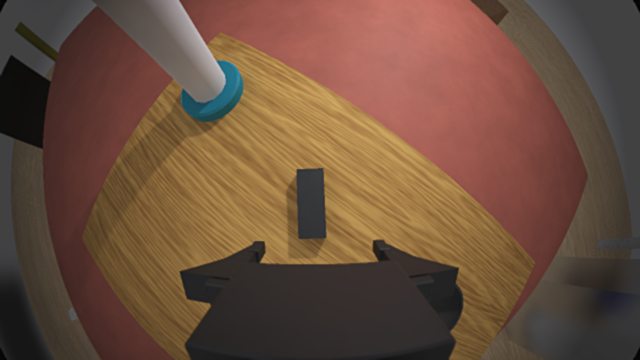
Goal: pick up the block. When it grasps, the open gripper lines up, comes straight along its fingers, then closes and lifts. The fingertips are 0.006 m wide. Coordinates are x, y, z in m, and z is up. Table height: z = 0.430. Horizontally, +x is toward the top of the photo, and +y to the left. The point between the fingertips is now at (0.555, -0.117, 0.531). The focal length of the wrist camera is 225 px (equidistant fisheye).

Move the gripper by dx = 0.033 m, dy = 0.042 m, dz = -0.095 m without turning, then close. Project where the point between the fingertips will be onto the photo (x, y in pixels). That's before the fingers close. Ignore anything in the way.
(280, 205)

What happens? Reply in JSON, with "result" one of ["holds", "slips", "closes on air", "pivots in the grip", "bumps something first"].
{"result": "bumps something first"}
